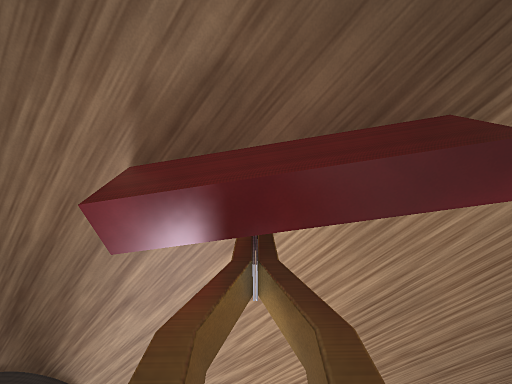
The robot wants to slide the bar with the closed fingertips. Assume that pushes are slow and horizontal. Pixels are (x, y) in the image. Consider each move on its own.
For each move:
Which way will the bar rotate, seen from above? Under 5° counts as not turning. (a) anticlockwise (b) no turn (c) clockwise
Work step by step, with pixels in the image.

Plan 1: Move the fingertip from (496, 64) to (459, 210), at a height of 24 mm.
Center of mass: (289, 181)
Looking along the push, its line passes 59 mm left of the center of mass.
Pushing on the left turns it clockwise.
Answer: c

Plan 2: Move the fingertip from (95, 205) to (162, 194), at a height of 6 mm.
Center of mass: (289, 181)
Looking along the push, its line passes 2 mm right of the center of mass.
That leaves almost no lever to turn it.
Answer: b

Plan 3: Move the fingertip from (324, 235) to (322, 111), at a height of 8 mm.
Center of mass: (289, 181)
Looking along the push, its line passes 15 mm right of the center of mass.
Pushing on the right turns it counterclockwise.
Answer: a

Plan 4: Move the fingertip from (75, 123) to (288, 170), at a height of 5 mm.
Center of mass: (289, 181)
The line of the push goes through the center of mass.
The fingertip meets that side 67° from head-on, so it slides along it, and the force ends up right of the center of mass.
That turns it counterclockwise.
Answer: a

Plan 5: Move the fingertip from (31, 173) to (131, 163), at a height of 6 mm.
Center of mass: (289, 181)
Looking along the push, its line passes 10 mm left of the center of mass.
The fingertip meets that side 43° from head-on, so it slides along it, and the force ends up near the center of mass.
Answer: b
